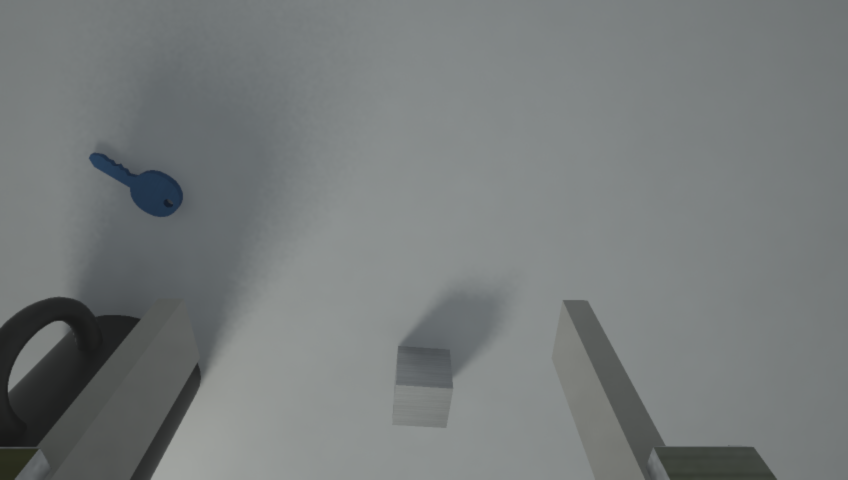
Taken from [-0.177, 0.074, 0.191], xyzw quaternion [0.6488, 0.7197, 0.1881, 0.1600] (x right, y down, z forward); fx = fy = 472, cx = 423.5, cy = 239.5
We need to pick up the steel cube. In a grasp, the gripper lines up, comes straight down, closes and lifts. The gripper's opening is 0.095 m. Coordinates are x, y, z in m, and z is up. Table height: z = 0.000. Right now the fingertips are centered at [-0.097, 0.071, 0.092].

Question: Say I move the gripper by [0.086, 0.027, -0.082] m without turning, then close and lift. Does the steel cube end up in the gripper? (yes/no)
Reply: yes
